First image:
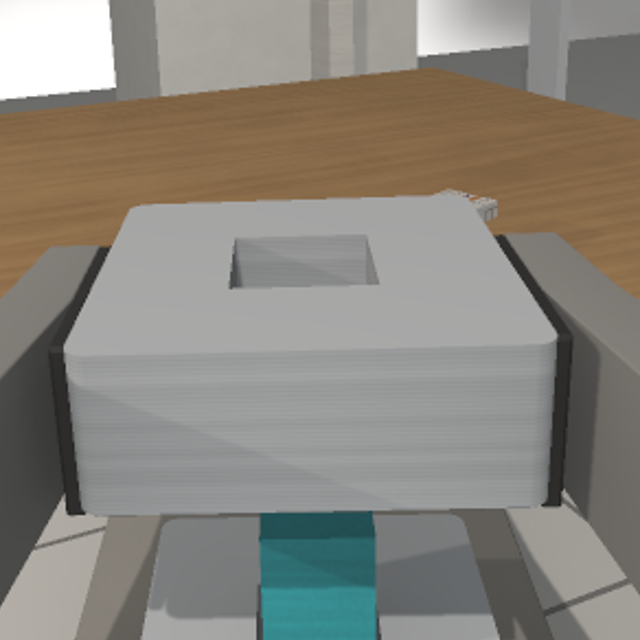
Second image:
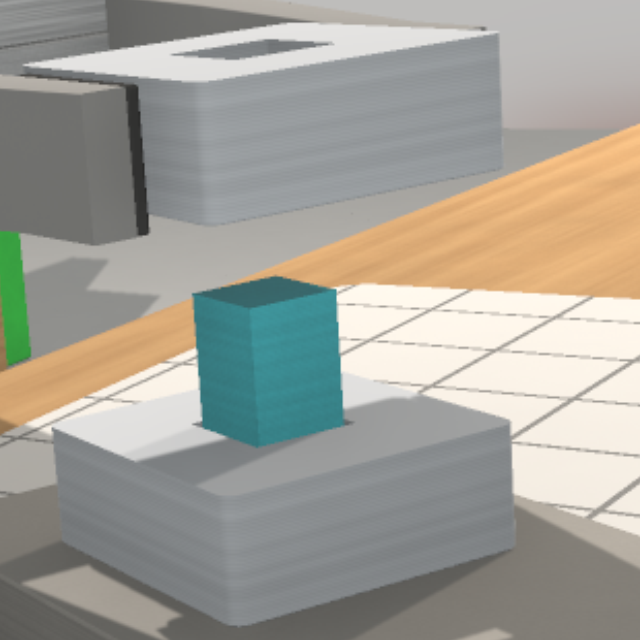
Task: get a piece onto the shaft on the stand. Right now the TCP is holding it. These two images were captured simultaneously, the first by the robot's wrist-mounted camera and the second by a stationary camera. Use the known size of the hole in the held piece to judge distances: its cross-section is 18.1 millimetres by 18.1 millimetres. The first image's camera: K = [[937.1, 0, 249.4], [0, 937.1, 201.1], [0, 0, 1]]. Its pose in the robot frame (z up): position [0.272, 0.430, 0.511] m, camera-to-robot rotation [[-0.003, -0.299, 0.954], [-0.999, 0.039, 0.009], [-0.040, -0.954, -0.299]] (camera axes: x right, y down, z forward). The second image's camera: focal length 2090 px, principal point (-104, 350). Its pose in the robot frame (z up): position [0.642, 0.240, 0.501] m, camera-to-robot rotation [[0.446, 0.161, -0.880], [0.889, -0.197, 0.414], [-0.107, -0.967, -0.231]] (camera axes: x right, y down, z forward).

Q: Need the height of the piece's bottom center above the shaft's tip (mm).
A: 17.1 mm
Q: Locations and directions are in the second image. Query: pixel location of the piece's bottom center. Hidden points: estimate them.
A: (260, 179)
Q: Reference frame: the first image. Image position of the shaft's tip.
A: (315, 503)
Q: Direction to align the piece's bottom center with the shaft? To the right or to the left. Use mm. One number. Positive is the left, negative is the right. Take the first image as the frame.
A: -1.0
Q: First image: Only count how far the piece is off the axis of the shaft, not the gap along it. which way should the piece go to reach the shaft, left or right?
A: right
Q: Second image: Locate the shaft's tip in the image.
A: (263, 291)
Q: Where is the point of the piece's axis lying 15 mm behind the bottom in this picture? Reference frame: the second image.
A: (253, 80)
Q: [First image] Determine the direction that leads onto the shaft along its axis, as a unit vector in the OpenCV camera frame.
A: [0.04, 0.95, 0.30]
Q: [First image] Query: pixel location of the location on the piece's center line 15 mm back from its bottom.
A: (302, 293)
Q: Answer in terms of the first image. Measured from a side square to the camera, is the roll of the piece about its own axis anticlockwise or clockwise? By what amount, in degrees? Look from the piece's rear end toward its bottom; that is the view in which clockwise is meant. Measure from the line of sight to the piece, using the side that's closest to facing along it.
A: Anticlockwise, 1.0°
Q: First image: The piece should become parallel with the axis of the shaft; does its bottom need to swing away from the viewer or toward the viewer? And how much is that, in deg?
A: 0.0°
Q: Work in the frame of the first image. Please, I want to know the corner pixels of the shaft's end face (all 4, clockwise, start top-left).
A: (260, 472), (365, 470), (376, 537), (259, 539)
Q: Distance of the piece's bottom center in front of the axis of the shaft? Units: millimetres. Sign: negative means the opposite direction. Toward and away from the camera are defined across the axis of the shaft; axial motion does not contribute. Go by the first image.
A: 0.3
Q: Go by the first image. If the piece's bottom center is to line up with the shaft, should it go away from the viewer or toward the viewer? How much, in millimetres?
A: Away, 0.3 mm
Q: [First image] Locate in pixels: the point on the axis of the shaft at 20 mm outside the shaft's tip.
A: (312, 375)
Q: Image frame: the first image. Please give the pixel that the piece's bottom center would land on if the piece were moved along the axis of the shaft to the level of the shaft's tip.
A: (308, 504)
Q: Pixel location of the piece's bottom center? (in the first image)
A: (305, 395)
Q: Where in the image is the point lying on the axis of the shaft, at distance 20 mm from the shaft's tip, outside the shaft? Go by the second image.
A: (254, 162)
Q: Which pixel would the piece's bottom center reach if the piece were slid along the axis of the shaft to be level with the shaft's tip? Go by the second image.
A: (267, 290)
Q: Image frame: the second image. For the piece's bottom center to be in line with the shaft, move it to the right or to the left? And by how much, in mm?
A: Left, 0.7 mm
